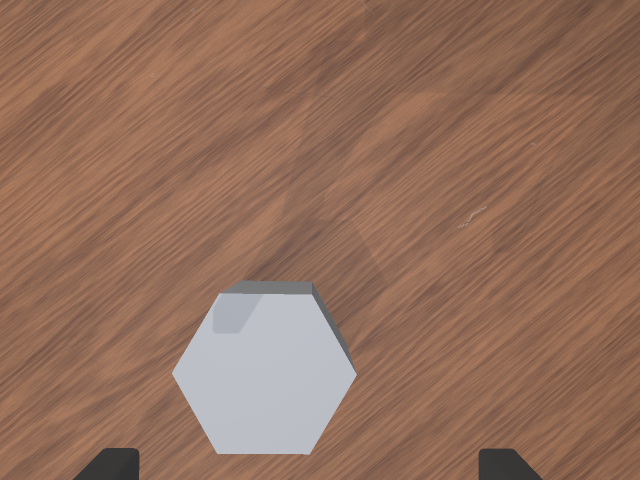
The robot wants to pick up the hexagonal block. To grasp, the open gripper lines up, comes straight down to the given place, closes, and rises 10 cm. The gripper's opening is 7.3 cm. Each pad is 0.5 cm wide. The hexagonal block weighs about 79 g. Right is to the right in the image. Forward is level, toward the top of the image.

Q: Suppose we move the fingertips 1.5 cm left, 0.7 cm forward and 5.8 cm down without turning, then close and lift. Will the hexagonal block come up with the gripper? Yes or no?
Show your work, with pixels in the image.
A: Open fingertips: (161, 360) and (373, 361)
Their height above the table: 2.5 cm
Way in: clear.
The fingers overlap it by 1.7 cm from their tips.
Width at the pads: 5.6 cm
Once gripped, the pads press on it head-on.
Weight: about 79 g
Center of mass: (270, 356), 0.1 cm horizontally from the middle of where it's gripped
The pads can hold that.
Answer: Yes

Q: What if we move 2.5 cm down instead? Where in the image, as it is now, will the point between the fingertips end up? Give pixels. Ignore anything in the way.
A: (310, 418)

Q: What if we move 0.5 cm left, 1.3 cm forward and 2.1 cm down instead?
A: (289, 375)

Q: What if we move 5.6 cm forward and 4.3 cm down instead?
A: (310, 216)

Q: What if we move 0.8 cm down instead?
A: (310, 448)
